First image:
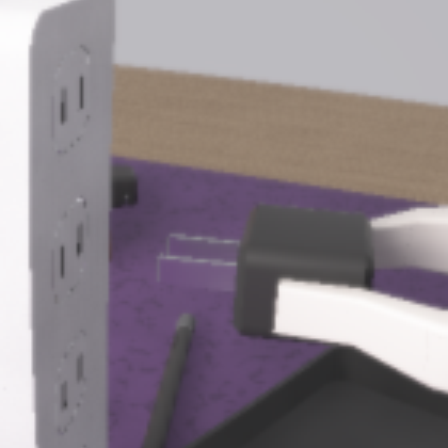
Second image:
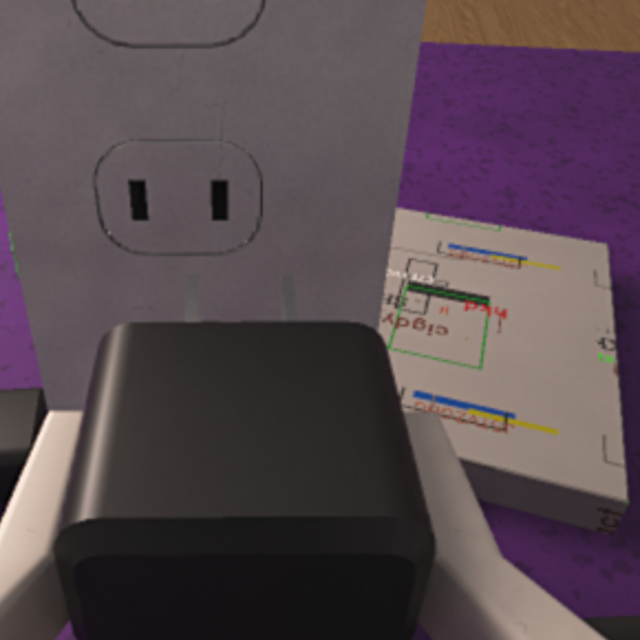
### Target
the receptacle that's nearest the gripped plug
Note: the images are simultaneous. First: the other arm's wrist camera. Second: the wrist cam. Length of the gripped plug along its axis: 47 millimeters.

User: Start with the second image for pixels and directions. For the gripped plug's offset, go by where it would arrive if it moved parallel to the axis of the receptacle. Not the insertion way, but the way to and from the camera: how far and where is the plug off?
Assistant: 3 mm too far from the camera
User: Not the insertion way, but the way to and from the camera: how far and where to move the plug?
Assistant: 3 mm closer to the camera
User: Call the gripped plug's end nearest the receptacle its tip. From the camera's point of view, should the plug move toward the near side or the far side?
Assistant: Toward the near side.
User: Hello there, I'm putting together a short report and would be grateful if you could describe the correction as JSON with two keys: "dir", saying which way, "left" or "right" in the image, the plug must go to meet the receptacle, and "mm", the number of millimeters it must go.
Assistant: {"dir": "left", "mm": 10}
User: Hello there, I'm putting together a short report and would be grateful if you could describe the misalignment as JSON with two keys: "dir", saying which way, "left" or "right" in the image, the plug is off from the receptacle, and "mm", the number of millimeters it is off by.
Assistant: {"dir": "right", "mm": 10}
